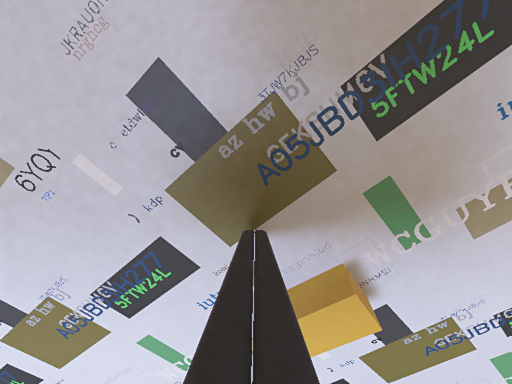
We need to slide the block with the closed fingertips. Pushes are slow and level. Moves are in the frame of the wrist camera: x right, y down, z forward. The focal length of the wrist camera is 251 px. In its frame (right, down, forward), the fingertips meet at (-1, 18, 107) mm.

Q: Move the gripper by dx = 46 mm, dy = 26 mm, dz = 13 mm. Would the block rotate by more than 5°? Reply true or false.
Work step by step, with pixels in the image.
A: The push goes from (254, 235) to (350, 285).
In the image, it goes mostly right.
The center of mass is at (318, 314). Projected to the push's height, it's at (316, 307).
The push's line passes above the center of mass.
Pushing right, above the center of mass, turns it clockwise.
Answer: true

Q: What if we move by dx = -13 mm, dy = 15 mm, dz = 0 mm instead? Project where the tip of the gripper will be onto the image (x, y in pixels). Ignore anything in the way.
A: (224, 271)
